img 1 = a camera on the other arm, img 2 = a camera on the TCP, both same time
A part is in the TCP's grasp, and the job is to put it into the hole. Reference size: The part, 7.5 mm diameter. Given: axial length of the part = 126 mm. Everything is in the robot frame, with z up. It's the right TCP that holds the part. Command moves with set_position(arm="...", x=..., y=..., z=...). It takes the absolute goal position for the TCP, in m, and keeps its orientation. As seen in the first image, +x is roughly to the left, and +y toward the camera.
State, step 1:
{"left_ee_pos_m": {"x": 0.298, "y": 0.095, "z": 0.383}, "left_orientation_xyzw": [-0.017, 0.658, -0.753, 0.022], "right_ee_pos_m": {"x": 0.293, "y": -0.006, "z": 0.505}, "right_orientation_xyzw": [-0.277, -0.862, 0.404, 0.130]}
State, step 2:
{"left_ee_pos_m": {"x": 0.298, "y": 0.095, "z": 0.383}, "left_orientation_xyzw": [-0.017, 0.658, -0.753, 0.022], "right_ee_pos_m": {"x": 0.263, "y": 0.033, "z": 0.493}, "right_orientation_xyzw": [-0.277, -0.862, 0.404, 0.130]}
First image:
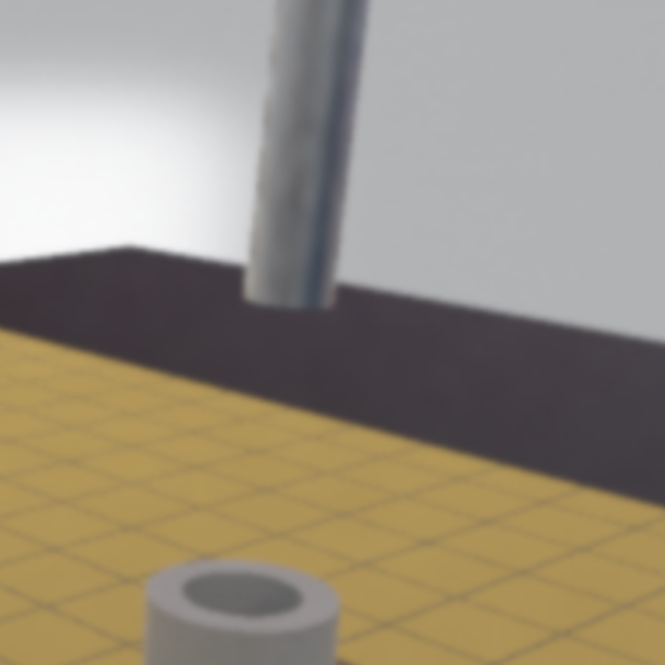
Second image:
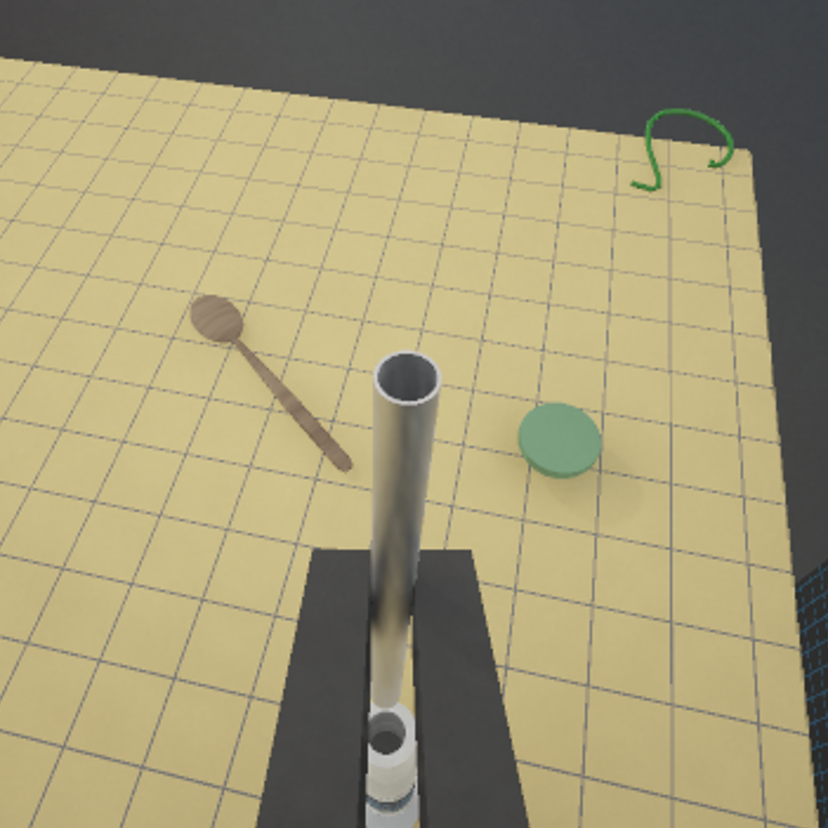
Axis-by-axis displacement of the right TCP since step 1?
{"x": -0.030, "y": 0.039, "z": -0.012}
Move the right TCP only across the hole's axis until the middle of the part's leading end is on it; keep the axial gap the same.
set_position(arm="right", x=0.266, y=0.037, z=0.493)
